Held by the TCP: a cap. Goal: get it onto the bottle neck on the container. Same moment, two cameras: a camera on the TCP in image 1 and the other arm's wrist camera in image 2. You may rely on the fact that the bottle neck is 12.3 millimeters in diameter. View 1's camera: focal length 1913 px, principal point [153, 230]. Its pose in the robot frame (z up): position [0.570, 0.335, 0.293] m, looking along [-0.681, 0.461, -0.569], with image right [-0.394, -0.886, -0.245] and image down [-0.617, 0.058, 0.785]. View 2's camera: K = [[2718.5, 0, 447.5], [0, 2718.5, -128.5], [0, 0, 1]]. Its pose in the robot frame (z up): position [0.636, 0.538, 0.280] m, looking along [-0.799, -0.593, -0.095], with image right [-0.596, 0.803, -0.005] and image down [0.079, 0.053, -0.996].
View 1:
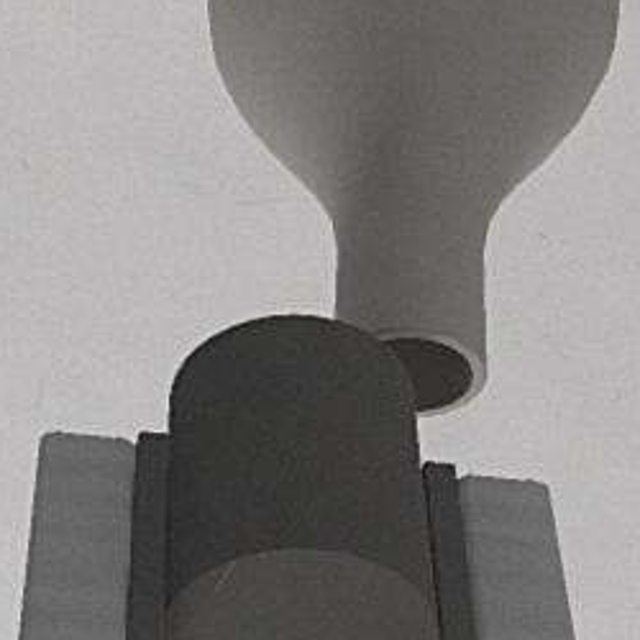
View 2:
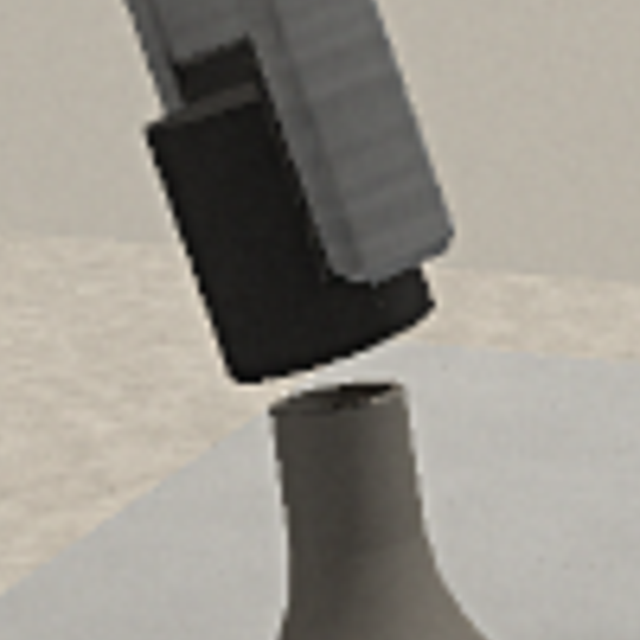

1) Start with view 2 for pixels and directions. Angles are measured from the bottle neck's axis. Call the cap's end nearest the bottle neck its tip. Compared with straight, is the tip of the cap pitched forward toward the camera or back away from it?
The tip is pitched back away from the camera.

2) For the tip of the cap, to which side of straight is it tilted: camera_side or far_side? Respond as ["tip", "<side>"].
["tip", "far_side"]

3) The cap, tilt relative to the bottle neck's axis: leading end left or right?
Right

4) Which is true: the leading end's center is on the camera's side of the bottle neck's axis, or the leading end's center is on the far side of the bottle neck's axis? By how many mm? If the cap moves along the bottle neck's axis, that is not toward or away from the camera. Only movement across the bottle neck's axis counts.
Camera's side, 10.3 mm
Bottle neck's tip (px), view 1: [409, 376]
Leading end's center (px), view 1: [291, 402]
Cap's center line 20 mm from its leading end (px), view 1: [297, 608]
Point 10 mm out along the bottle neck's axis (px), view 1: [409, 482]
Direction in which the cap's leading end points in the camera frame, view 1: [0.03, -0.63, 0.77]
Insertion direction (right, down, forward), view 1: [0.09, -0.76, 0.64]
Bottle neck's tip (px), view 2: [337, 395]
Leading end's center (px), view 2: [332, 342]
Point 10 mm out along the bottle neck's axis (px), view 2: [321, 285]
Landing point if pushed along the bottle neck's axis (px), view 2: [343, 415]
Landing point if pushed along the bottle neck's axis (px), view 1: [294, 335]

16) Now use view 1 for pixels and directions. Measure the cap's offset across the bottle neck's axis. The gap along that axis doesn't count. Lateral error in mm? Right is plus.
-9.2 mm

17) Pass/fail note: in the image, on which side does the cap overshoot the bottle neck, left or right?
Left
